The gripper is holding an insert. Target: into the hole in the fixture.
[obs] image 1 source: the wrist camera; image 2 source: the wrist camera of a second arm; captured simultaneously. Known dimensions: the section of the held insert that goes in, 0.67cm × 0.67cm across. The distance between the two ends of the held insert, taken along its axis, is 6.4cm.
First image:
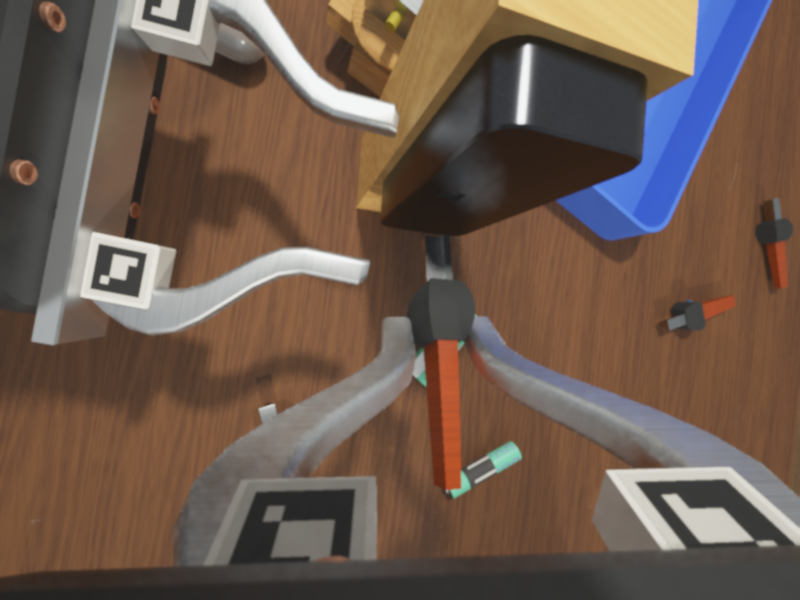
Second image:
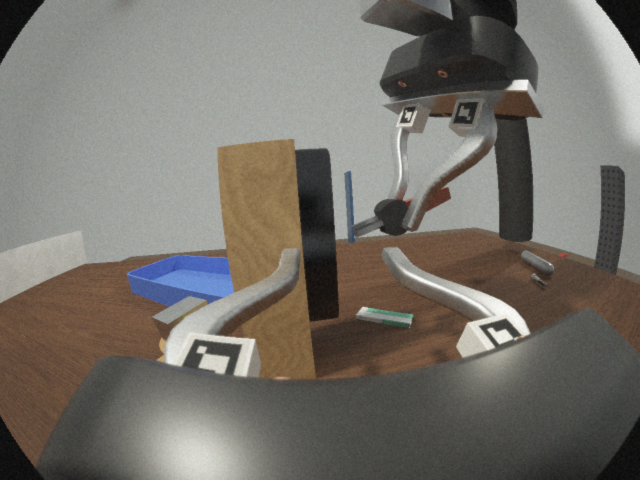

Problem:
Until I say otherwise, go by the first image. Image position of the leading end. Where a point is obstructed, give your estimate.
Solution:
[434, 238]
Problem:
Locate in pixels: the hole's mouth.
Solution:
[450, 196]
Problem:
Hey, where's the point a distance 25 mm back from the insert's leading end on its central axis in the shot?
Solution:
[438, 323]
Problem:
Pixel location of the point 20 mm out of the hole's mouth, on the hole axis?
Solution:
[444, 267]
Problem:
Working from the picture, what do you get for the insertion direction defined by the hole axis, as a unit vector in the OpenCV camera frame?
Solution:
[0.08, -1.00, 0.02]
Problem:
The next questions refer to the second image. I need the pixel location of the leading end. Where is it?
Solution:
[355, 232]
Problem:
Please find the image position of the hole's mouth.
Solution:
[331, 228]
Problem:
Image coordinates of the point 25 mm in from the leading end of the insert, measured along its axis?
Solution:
[396, 215]
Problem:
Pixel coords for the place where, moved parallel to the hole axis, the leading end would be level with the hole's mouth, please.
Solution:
[332, 234]
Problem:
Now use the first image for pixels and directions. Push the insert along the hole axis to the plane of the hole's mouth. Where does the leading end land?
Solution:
[437, 197]
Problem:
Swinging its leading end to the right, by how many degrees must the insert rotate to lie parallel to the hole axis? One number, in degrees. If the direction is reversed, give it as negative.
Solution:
7.1
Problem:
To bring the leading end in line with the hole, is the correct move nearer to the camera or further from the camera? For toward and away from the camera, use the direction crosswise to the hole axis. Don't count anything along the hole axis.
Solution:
nearer
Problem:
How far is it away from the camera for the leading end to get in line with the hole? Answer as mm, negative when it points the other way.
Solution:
-1
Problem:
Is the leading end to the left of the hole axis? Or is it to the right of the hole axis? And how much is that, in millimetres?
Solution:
left, 4 mm
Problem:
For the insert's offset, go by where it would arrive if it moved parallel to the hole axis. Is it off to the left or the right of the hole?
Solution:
left
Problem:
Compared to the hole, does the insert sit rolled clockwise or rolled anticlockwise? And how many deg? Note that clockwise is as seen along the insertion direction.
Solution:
anticlockwise, 0.8°
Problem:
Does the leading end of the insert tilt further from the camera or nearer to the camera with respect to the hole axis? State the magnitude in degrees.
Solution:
further, 16.0°
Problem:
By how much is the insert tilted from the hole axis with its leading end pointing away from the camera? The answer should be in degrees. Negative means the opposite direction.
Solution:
16.0
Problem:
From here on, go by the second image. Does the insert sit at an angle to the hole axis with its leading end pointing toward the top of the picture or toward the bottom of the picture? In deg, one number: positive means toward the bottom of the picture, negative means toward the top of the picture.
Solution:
17.3
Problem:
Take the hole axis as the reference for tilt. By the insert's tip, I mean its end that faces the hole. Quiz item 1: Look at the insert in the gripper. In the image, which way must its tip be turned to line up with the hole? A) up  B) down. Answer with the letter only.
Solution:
A
